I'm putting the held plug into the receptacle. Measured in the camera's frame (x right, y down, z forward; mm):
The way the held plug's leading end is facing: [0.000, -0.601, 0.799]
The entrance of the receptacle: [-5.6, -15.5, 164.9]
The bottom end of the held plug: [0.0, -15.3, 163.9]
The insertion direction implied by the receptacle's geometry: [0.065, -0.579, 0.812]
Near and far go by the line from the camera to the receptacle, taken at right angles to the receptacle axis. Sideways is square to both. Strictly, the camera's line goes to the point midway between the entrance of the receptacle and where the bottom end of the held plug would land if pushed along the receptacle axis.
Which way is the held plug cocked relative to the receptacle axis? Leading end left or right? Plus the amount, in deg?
left, 4 degrees

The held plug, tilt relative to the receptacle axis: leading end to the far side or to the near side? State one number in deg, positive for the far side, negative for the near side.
-1

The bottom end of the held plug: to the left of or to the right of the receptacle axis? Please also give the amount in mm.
right, 5.5 mm

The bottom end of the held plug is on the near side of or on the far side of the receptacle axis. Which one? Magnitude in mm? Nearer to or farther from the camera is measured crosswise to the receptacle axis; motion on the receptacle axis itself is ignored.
near side, 1.2 mm
